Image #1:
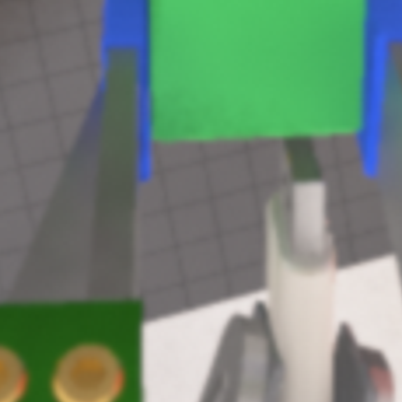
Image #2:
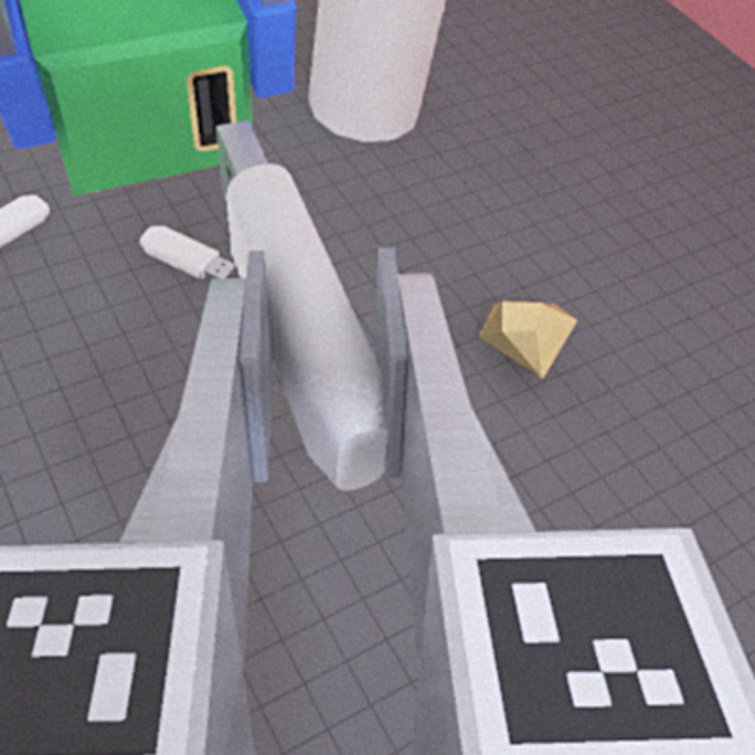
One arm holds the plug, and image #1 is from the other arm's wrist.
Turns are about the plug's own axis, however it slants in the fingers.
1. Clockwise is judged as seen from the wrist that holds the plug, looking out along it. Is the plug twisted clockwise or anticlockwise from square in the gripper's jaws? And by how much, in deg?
clockwise, 2°
